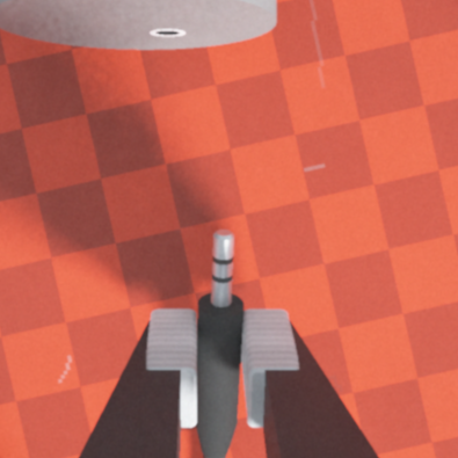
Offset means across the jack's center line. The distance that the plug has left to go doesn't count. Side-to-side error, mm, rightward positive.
9.5 mm

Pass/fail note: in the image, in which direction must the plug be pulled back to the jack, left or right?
Left

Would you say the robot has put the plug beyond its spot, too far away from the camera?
No

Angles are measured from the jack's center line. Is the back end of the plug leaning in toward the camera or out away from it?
away

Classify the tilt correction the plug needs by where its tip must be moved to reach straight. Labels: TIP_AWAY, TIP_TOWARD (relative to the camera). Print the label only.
TIP_AWAY

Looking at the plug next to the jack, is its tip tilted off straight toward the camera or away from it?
Its tip is tilted off toward the camera.
